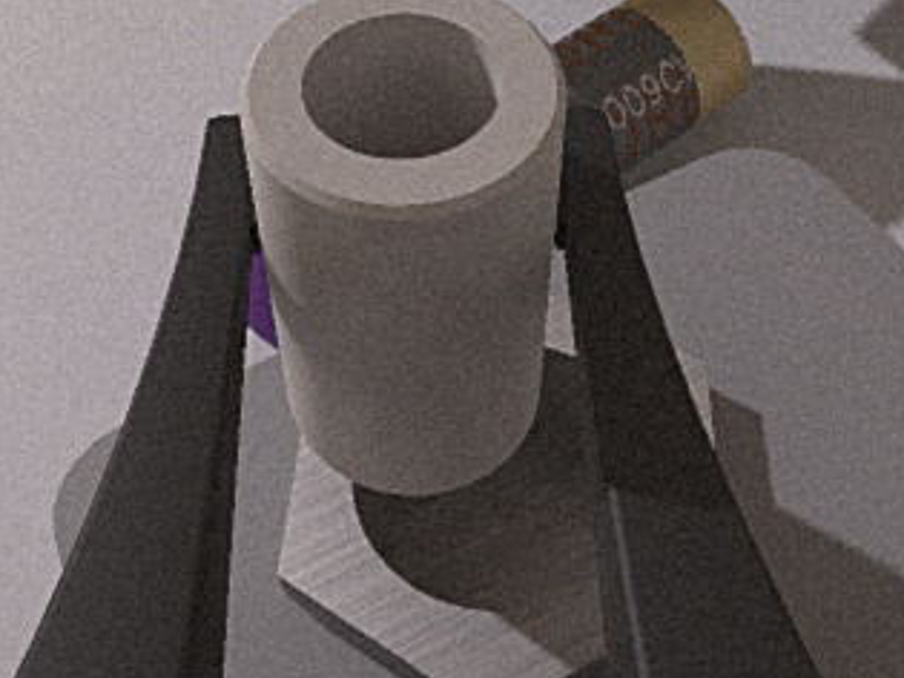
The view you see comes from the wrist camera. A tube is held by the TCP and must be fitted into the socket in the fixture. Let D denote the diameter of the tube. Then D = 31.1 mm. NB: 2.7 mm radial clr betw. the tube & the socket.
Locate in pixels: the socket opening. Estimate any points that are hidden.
(498, 464)
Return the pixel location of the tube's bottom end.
(412, 374)
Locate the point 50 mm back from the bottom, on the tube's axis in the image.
(401, 99)
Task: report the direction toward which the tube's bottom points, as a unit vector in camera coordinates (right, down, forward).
[0.07, 0.71, 0.70]
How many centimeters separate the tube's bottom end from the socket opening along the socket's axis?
0.86 cm
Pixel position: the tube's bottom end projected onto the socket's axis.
(490, 423)
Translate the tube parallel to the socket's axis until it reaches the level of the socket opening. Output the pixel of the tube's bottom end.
(423, 415)
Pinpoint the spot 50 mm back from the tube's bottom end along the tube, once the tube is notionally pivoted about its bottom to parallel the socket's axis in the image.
(335, 71)
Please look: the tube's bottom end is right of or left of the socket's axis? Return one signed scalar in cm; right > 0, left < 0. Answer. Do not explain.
-0.78
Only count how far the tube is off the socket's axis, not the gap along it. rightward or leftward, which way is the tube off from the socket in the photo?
leftward
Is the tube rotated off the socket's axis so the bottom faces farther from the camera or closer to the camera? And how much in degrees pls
Farther, 6°
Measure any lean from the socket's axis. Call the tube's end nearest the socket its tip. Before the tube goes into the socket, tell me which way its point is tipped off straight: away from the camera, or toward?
Away
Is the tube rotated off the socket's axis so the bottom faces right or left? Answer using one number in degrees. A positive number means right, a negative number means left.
-7
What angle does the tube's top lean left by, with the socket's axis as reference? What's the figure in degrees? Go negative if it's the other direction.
-7
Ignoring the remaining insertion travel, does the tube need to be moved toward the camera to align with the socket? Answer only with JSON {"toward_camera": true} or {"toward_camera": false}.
{"toward_camera": true}
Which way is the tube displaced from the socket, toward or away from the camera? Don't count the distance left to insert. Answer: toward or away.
away
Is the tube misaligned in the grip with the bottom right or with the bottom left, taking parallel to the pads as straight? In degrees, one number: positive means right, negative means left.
0
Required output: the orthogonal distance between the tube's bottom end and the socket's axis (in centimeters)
1.20 cm
